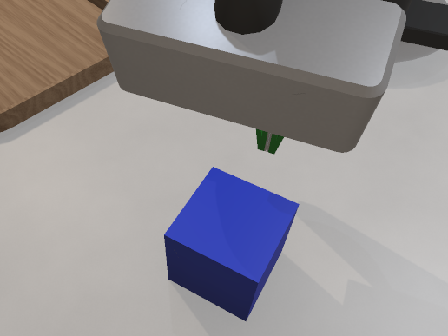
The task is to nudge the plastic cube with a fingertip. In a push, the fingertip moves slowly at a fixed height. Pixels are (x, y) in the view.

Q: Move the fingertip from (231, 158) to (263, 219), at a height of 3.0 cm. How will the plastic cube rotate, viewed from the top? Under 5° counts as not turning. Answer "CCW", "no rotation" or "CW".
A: CW
